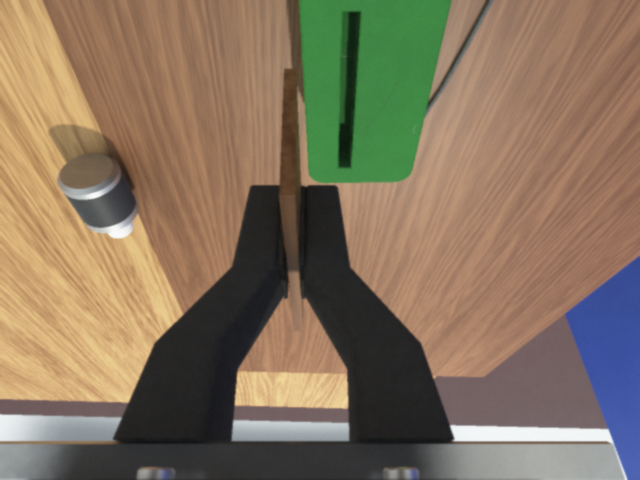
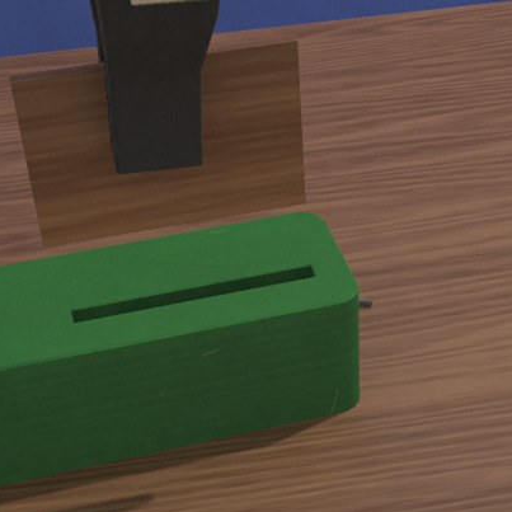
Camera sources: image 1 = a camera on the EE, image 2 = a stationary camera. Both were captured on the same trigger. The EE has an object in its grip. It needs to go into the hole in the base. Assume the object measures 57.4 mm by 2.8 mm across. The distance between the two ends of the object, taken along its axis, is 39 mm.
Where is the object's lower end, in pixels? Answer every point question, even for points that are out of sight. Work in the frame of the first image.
(295, 161)

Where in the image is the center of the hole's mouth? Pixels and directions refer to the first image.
(347, 103)

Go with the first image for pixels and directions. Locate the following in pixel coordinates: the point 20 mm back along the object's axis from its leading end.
(294, 216)

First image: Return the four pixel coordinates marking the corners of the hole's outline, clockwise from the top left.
(342, 12), (360, 11), (351, 167), (338, 168)

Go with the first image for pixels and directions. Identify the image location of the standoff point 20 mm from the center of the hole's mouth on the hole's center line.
(350, 144)

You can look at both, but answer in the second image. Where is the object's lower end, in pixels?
(176, 222)

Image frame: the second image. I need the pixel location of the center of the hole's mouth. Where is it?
(194, 292)

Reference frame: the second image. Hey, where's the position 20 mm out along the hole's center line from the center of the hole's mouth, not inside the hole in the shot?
(187, 224)

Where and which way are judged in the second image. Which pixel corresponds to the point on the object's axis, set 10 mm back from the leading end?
(171, 182)

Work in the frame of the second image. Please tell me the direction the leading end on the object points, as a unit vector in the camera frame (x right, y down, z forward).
[0.04, 0.79, 0.61]

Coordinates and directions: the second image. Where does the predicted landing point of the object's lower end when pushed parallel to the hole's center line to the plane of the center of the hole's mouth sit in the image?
(189, 336)

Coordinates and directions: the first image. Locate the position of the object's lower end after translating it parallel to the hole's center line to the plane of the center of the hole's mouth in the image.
(298, 92)

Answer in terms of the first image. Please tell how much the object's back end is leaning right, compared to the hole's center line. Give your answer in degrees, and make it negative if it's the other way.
1.4

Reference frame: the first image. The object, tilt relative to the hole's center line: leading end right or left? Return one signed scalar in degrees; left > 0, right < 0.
1.4

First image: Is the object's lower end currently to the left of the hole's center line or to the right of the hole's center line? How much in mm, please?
16.2 mm left

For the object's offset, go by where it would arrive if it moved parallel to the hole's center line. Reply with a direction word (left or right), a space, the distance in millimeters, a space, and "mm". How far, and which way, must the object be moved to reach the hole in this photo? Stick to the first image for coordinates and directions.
right 16.2 mm

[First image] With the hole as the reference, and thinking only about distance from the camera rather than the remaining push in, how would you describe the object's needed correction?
Further from the camera

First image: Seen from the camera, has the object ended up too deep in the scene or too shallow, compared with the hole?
Too shallow

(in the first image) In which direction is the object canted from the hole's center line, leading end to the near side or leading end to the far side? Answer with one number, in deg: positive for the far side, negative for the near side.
0.1

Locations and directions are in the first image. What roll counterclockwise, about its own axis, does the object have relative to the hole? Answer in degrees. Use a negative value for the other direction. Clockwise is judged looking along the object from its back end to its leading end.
-1.3

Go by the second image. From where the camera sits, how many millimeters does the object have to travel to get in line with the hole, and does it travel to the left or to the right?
2.4 mm, to the right

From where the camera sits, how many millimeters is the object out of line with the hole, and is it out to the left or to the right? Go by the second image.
2.4 mm, to the left
